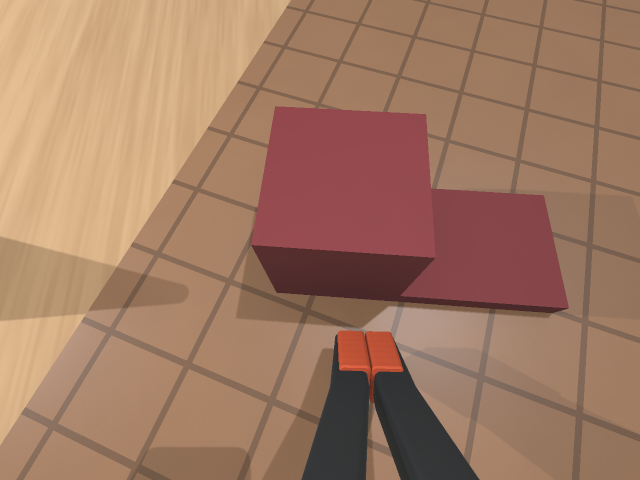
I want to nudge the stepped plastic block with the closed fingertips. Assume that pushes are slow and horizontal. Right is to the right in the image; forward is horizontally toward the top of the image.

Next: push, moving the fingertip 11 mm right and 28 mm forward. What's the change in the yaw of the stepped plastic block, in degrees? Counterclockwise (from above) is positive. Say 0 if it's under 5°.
7

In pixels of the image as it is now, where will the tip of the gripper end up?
(387, 270)

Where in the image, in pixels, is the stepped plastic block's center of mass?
(369, 221)

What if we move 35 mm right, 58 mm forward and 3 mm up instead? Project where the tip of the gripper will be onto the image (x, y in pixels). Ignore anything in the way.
(441, 199)

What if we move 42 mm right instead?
(482, 346)

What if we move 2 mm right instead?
(368, 346)
